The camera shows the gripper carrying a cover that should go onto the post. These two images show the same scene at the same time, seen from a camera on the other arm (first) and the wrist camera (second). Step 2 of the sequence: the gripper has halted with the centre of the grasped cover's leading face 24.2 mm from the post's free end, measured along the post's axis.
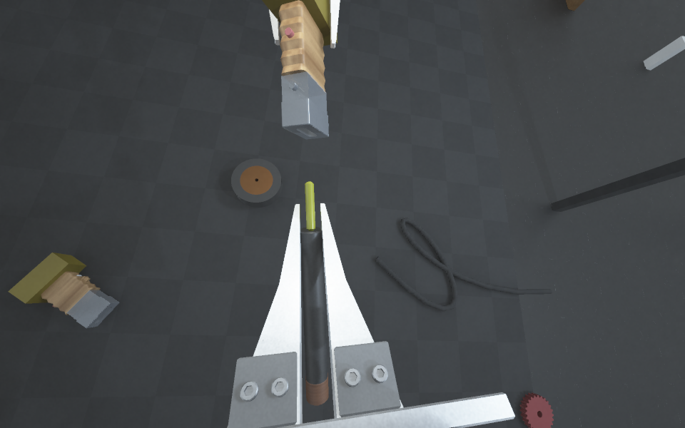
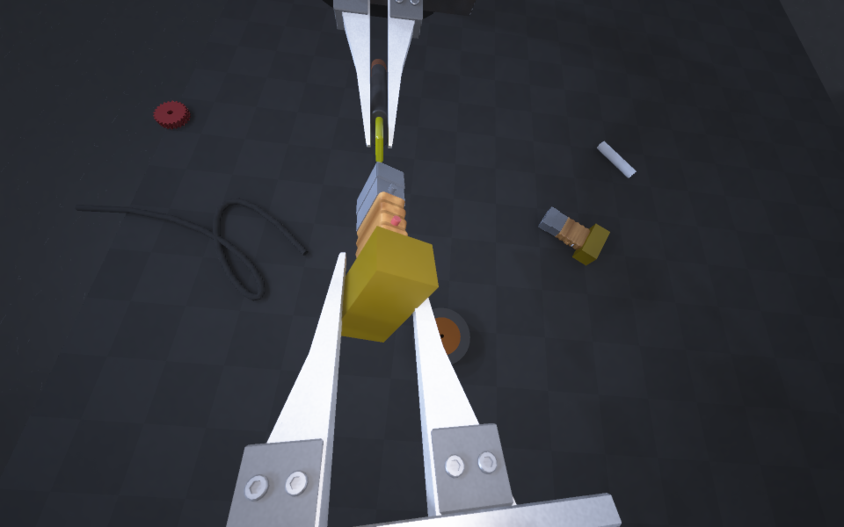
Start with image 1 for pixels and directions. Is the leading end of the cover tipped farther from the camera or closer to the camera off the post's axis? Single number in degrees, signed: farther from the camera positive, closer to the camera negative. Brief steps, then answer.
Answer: Leading end at (307, 132)
50 mm back along its center line: (303, 24)
If it were straight, that would be at (303, 24)
The difference has a component of 0.0 px closer to the camera
At about 1.47 px/mm, that's 0.0 / 1.47 = 0.0 mm
Its rear end leans asin(0.0 / 50) = 0° that way
So: 0
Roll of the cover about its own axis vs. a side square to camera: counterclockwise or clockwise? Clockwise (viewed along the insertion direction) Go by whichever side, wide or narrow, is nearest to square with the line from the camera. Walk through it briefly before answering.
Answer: Across its leading end, its midline runs from (294, 134) to (320, 131)
Square to the camera, that would run from (293, 132) to (321, 132)
So it's rolled about 24° clockwise
So: clockwise
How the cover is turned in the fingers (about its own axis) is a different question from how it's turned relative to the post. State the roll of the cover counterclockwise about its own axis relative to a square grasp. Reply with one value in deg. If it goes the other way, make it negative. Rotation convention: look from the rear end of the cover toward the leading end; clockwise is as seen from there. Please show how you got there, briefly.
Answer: Across its leading end, its midline runs from (294, 134) to (320, 131)
Square in the fingers, that would run from (293, 132) to (321, 132)
So it's rolled about 24° clockwise
So: -24
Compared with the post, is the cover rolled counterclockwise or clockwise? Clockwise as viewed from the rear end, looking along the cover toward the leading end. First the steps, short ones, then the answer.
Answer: Across its leading end, its midline runs from (294, 134) to (320, 131)
Matched to the post, that would run from (293, 132) to (321, 132)
So it's rolled about 24° clockwise
So: clockwise
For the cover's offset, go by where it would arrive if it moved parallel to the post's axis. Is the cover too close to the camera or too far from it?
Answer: Too far
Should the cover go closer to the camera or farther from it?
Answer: Closer
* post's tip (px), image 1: (309, 182)
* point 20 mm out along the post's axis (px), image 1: (307, 139)
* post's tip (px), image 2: (379, 150)
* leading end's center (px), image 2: (379, 187)
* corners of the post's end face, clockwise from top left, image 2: (377, 138), (381, 138), (381, 162), (377, 162)
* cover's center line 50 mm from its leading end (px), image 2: (380, 268)
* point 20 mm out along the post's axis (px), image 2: (379, 173)
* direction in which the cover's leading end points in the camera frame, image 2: [-0.10, -0.77, 0.63]
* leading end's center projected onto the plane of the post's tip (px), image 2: (379, 158)
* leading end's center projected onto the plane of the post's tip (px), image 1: (309, 183)
